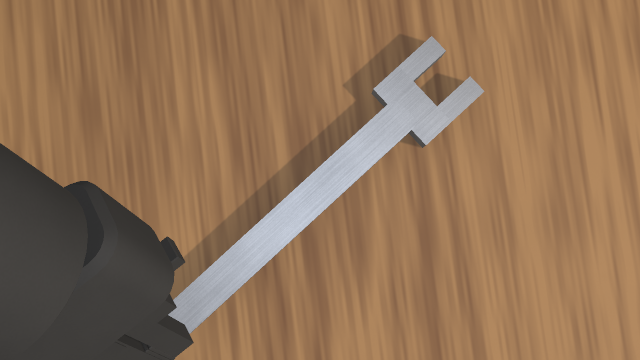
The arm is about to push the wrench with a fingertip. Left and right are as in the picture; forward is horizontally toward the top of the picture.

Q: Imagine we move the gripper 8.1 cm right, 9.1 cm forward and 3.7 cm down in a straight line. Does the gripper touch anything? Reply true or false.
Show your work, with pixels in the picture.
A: Path of the gripper's tip: (168, 351) to (335, 169)
Height above the table: 3.7 cm to 0.0 cm
After 8.0 cm, a finger hits the wrench at (272, 225).
Answer: true
